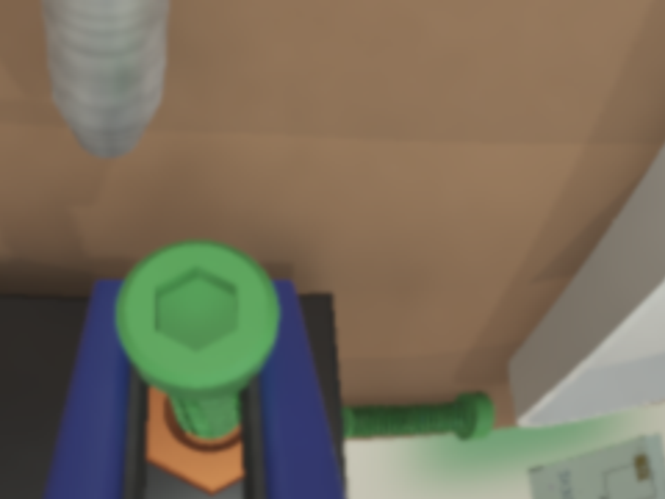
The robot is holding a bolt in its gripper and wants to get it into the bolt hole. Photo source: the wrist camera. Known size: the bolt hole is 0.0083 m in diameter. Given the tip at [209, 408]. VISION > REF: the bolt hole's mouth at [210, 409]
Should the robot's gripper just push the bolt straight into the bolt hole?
Yes. It's lined up and straight, so slide it straight in.
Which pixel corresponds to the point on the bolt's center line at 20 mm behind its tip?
[204, 366]
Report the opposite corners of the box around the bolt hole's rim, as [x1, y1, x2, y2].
[174, 376, 245, 442]
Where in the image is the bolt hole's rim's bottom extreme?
[210, 442]
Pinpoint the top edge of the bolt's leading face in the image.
[209, 378]
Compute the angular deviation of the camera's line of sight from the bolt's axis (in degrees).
12.1
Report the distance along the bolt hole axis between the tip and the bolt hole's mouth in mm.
Can't tell exactly when looking along the axis: probably 0 to 9 mm. A look from the side would help.
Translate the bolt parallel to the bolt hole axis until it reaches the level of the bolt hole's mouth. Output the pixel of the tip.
[210, 410]
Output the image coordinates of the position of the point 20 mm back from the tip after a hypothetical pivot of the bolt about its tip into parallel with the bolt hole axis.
[203, 365]
